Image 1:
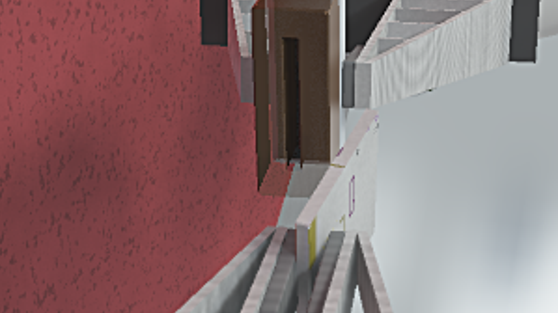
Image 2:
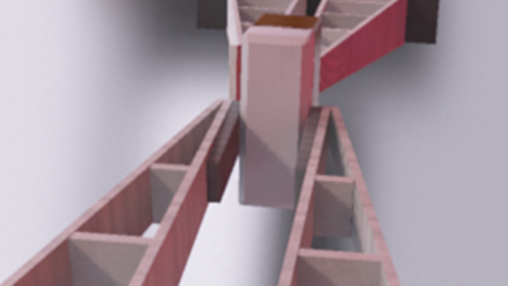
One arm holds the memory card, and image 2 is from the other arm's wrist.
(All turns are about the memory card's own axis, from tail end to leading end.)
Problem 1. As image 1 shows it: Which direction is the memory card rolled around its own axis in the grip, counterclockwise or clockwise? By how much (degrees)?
clockwise, 2.2°

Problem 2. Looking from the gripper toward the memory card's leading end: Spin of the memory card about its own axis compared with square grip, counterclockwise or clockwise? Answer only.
clockwise

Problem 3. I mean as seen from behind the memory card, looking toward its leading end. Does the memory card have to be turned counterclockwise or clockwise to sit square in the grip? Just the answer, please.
counterclockwise

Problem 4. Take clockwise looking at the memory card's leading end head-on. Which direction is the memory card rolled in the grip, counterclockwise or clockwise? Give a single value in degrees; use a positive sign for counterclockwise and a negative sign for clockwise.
2.2
